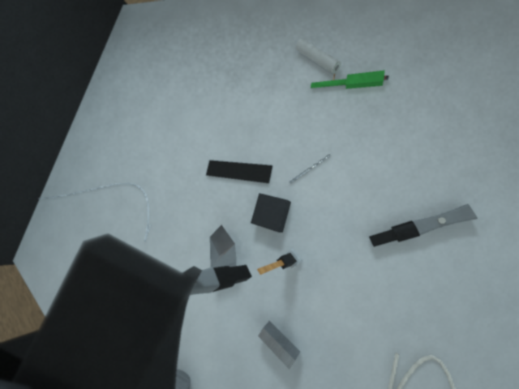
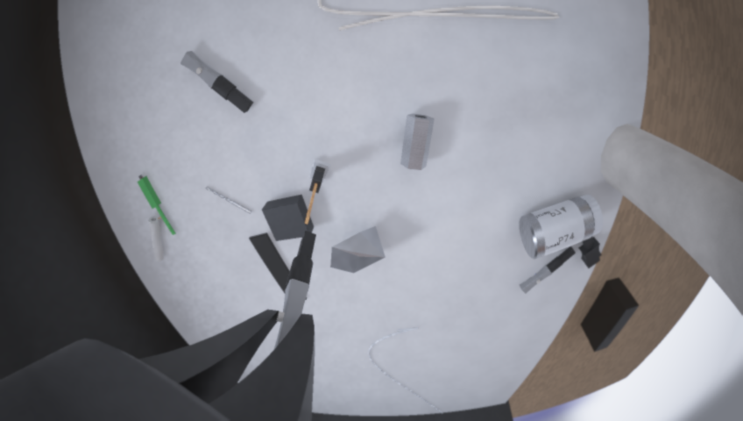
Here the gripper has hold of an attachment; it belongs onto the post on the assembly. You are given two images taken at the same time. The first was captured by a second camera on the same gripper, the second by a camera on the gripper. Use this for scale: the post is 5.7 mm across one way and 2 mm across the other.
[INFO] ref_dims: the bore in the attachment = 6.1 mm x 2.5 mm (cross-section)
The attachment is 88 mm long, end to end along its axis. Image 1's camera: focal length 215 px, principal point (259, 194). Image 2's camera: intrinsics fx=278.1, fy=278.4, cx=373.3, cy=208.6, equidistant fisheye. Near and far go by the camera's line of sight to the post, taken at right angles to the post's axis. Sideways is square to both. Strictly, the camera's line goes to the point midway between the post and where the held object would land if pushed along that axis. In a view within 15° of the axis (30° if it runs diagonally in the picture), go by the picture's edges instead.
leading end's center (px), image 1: (246, 272)
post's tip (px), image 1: (259, 271)
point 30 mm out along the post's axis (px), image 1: (240, 279)
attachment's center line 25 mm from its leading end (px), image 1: (227, 276)
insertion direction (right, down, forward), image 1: [0.49, 0.11, 0.86]
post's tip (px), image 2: (307, 220)
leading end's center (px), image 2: (308, 237)
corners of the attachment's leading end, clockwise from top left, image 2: (305, 229), (316, 234), (311, 245), (300, 241)
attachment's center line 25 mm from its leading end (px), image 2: (302, 265)
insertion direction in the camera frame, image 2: [-0.06, -0.54, 0.84]
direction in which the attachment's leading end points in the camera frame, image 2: [-0.02, -0.60, 0.80]
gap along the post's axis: 12 mm
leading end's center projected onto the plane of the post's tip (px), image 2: (310, 226)
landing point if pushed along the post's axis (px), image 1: (253, 269)

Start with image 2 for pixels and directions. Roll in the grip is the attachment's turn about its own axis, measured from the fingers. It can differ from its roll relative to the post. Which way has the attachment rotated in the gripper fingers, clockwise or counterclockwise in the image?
Clockwise

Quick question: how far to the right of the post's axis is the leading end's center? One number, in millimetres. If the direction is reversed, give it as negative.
3

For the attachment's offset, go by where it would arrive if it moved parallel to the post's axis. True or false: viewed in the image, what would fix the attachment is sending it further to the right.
False

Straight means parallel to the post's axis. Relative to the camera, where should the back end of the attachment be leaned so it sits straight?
Toward the camera

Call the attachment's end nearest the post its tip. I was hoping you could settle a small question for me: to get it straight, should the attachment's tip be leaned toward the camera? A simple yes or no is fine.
No

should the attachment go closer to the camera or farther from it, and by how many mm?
closer to the camera, 5 mm

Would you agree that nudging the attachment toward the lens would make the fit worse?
No

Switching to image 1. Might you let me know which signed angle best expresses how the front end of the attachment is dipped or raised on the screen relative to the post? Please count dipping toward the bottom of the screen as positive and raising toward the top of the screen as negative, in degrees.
+5°

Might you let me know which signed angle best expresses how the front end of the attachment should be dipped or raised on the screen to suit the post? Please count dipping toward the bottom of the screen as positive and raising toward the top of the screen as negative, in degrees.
-5°
